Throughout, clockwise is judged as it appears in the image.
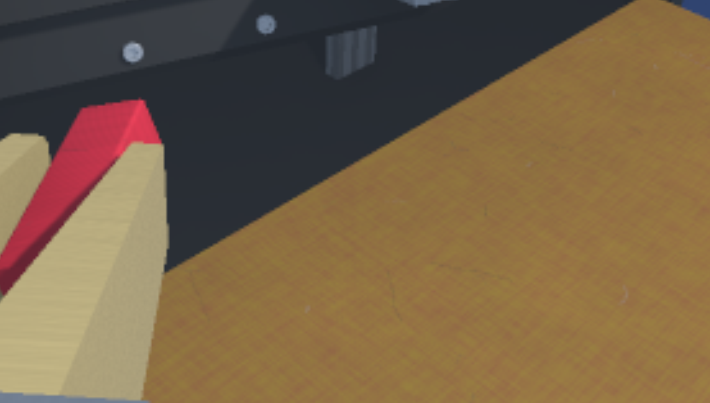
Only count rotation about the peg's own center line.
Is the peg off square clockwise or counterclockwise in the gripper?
counterclockwise
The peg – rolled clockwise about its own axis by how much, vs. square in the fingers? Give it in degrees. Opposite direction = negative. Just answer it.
-15
